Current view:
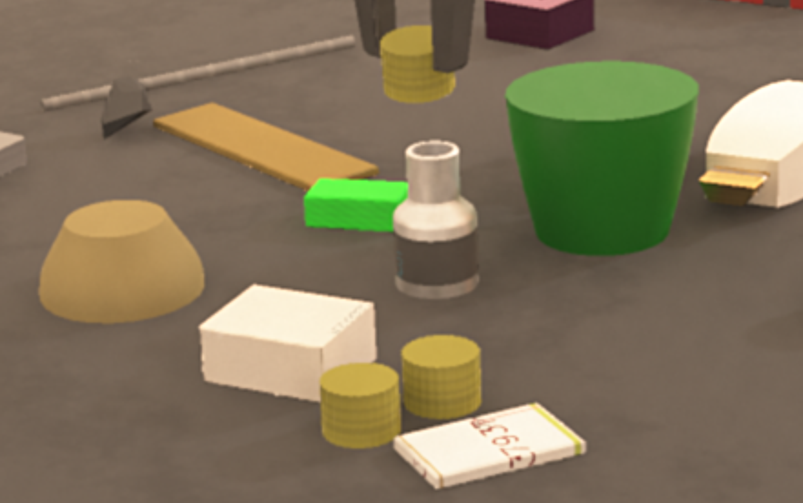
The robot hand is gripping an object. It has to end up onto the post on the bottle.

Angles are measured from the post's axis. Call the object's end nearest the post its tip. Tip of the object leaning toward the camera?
No
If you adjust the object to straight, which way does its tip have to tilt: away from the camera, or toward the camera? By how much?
Toward the camera, 8 degrees
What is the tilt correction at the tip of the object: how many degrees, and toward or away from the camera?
8° toward the camera
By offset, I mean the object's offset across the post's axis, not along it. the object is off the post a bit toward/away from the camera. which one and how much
toward, 3 mm
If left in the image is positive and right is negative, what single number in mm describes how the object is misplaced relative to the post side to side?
+3 mm
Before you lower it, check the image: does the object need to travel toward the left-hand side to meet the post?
No
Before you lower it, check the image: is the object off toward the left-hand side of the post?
Yes
